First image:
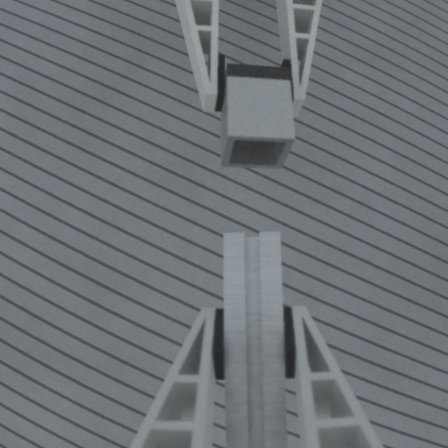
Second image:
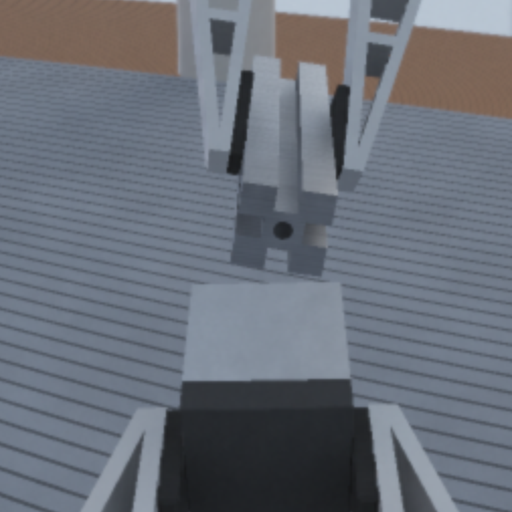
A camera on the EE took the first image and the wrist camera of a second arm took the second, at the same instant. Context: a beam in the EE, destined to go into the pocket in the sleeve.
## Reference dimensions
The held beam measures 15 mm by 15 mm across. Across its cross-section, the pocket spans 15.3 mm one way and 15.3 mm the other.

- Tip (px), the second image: [283, 230]
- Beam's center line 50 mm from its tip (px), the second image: [283, 113]
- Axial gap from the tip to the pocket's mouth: 28.2 mm
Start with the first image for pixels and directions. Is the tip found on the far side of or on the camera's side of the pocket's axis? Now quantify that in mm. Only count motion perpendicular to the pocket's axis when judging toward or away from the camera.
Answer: Camera's side, 2.0 mm
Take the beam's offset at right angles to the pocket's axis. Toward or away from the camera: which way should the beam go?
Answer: Away from the camera
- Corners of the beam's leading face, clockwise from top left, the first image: [223, 232], [280, 231], [278, 247], [227, 248]
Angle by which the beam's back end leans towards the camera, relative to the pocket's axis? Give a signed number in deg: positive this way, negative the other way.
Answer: -2
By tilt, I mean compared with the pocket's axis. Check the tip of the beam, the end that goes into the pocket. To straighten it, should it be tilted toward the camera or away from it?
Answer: Away from it
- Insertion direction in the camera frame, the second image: [0.01, 0.47, -0.88]
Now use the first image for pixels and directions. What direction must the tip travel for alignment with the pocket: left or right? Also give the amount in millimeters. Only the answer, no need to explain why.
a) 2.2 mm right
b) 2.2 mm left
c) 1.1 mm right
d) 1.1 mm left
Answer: a
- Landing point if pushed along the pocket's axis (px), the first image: [248, 150]
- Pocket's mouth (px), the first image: [256, 153]
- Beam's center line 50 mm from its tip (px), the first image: [256, 424]
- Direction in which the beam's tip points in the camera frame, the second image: [0.00, 0.44, -0.90]
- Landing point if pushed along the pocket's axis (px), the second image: [286, 333]
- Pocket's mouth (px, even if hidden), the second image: [267, 343]
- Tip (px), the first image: [252, 240]
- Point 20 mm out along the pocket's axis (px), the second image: [267, 266]
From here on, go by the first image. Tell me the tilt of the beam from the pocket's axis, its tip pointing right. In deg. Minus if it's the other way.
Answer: 1
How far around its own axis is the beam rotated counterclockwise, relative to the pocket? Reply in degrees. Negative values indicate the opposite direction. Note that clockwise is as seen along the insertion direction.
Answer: 10
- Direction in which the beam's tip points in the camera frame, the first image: [-0.03, -0.93, 0.36]
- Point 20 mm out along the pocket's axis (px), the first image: [259, 215]
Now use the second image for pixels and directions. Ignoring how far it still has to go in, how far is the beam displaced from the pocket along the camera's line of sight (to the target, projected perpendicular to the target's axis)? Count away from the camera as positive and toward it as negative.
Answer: -1.6 mm
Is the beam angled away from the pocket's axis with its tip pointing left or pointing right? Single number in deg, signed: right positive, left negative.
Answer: -1
